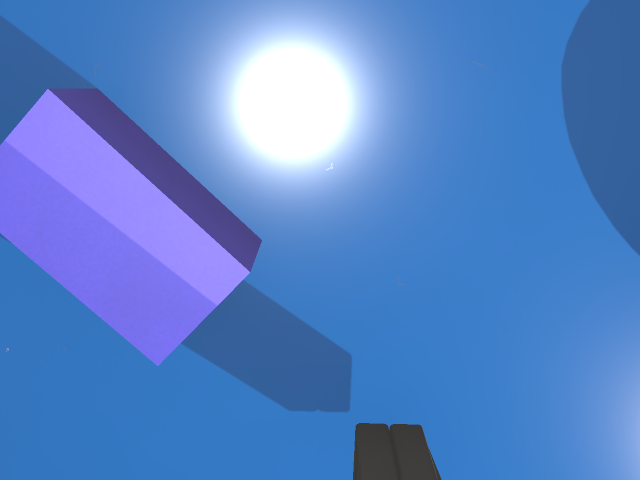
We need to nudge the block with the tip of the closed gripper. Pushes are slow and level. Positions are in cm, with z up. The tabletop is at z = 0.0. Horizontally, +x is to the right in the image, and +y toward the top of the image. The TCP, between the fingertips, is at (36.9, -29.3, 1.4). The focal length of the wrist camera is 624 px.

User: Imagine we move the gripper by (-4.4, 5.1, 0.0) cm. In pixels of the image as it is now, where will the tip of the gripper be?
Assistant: (195, 249)

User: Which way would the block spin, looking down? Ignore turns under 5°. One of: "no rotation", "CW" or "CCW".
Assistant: CCW
